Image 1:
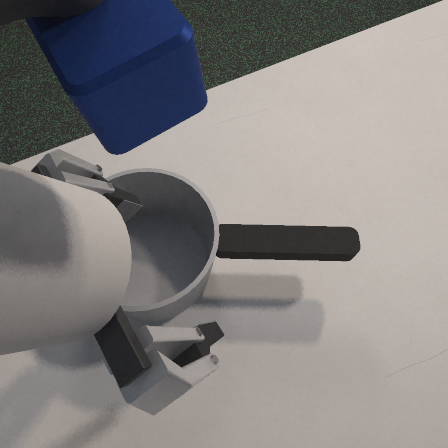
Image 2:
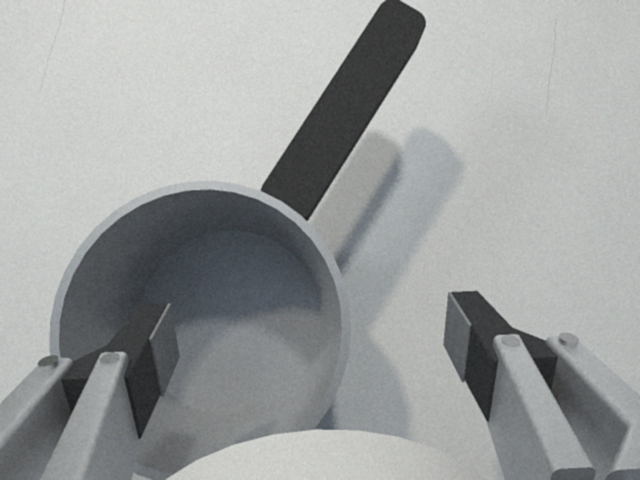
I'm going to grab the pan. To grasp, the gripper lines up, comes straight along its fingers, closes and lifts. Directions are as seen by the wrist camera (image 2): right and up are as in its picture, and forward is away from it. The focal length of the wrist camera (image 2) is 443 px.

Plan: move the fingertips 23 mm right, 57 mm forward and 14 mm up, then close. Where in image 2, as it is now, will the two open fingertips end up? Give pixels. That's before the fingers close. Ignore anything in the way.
[265, 274] and [459, 266]

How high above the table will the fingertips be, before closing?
30 mm

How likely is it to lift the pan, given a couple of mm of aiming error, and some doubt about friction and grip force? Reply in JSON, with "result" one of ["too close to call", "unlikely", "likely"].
{"result": "likely"}

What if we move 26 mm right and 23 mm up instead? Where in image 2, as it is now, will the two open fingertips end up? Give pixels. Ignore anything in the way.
[255, 261] and [523, 250]

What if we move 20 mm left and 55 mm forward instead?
[170, 305] and [367, 297]

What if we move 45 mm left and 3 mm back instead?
[31, 332] and [308, 320]
